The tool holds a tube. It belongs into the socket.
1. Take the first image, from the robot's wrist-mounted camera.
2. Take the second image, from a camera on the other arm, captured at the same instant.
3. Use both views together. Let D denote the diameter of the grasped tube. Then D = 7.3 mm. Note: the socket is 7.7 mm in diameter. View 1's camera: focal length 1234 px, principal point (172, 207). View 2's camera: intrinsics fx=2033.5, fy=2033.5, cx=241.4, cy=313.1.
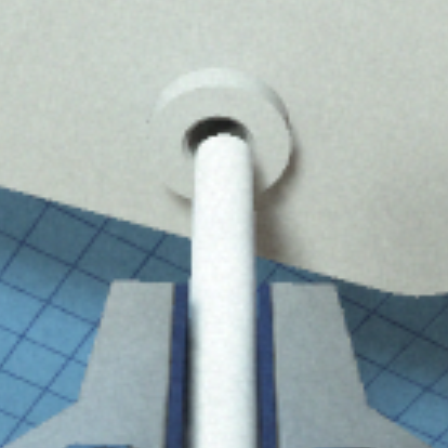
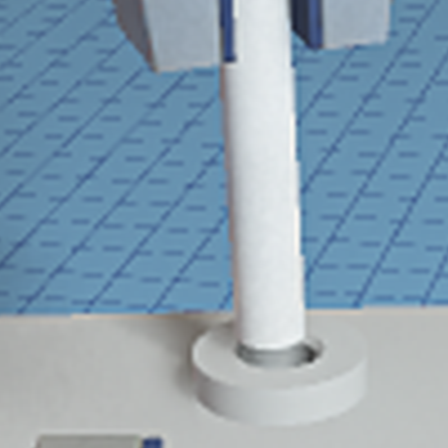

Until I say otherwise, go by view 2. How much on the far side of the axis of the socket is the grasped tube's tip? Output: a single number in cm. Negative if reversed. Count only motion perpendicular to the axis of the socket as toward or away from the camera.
0.05
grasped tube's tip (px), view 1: (224, 158)
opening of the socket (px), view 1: (218, 146)
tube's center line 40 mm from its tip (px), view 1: (222, 385)
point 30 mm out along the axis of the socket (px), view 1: (213, 303)
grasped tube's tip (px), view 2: (270, 333)
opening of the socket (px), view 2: (279, 349)
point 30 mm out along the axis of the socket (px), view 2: (267, 75)
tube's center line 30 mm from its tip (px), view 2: (254, 58)
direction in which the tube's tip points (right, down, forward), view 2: [0.06, 0.90, 0.42]
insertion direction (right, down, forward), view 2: [0.05, 0.91, 0.42]
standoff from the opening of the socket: 0.16 cm
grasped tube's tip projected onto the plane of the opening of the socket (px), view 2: (270, 347)
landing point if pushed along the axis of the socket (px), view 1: (224, 151)
